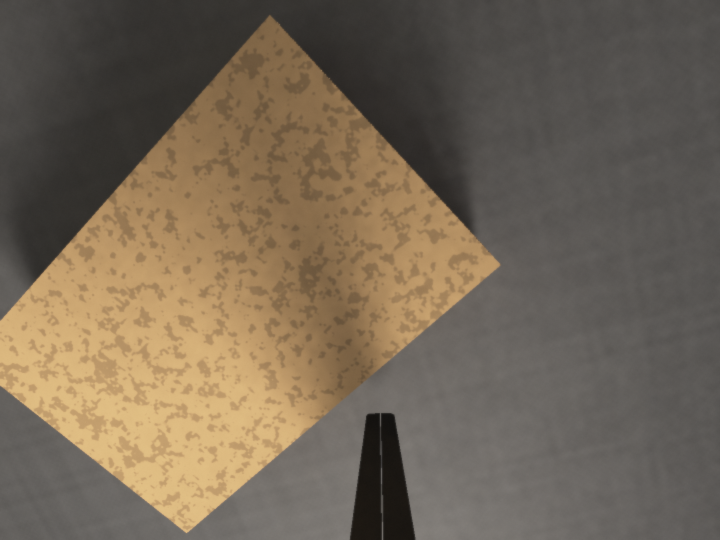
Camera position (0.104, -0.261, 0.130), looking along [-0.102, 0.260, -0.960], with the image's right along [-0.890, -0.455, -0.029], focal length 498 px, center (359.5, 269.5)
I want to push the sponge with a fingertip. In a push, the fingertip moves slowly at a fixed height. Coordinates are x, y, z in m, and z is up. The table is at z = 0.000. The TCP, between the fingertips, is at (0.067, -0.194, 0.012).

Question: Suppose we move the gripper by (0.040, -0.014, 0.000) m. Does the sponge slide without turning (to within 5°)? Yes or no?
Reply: Yes

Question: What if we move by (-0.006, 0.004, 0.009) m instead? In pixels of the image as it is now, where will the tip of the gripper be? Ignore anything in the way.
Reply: (393, 464)

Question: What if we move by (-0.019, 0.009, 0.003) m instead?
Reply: (426, 482)

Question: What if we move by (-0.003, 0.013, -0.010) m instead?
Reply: (370, 442)
